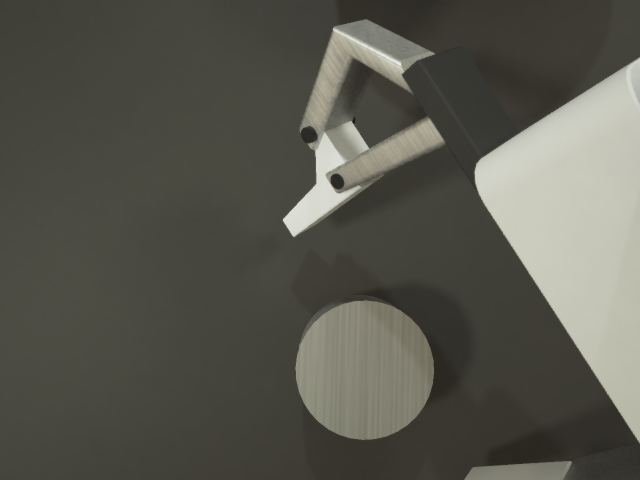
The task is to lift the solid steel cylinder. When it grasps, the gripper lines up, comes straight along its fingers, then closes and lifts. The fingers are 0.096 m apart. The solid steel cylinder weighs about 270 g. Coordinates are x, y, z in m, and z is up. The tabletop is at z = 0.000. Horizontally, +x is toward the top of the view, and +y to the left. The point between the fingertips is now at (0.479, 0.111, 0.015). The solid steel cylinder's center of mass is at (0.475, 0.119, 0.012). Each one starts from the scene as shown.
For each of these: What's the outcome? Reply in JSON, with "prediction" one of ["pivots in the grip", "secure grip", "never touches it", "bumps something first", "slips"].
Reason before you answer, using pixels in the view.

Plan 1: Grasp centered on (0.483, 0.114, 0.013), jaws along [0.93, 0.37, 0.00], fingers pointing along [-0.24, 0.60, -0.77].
Open fingertips: (322, 204) and (429, 476)
Their height above the table: 0.013 m
Way in: clear.
The fingers overlap it by 0.017 m from their tips.
Width at the pads: 0.042 m
Once gripped, the pads press on it about 10° from head-on.
Weight: about 270 g
Center of mass: (361, 362)
The pads can hold that.
Answer: {"prediction": "secure grip"}

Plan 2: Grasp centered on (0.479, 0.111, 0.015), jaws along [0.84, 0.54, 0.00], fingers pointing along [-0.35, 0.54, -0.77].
Open fingertips: (305, 230) and (464, 478)
Their height above the table: 0.015 m
Way in: clear.
The fingers overlap it by 0.016 m from their tips.
Width at the pads: 0.041 m
Once gripped, the pads press on it about 10° from head-on.
Weight: about 270 g
Center of mass: (361, 362)
The pads can hold that.
Answer: {"prediction": "secure grip"}

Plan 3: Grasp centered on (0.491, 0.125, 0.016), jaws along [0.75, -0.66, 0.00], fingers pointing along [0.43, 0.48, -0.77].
Open fingertips: (246, 426) and (441, 206)
Their height above the table: 0.016 m
Way in: clear.
The fingers overlap it by 0.016 m from their tips.
Width at the pads: 0.042 m
Once gripped, the pads press on it about 5° from head-on.
Weight: about 270 g
Center of mass: (361, 362)
The pads can hold that.
Answer: {"prediction": "secure grip"}
